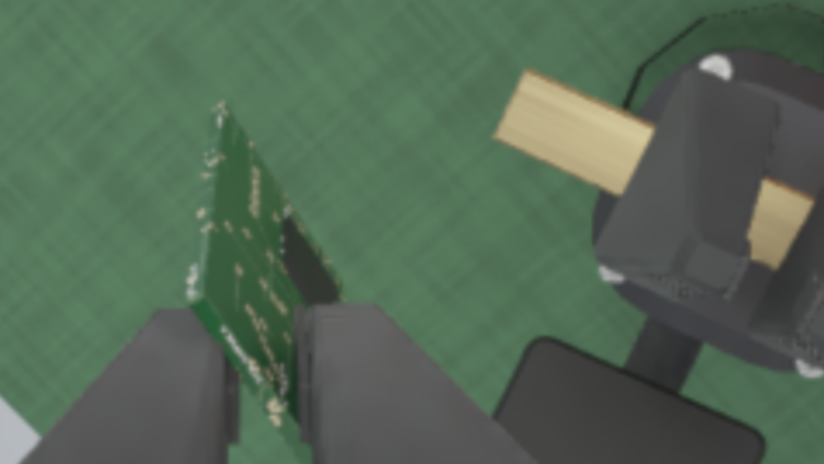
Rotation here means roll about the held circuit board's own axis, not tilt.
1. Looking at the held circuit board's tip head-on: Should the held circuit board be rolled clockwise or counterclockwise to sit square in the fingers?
counterclockwise
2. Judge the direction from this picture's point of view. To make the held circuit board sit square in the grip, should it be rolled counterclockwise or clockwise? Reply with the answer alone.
clockwise
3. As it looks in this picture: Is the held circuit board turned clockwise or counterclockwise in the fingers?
counterclockwise
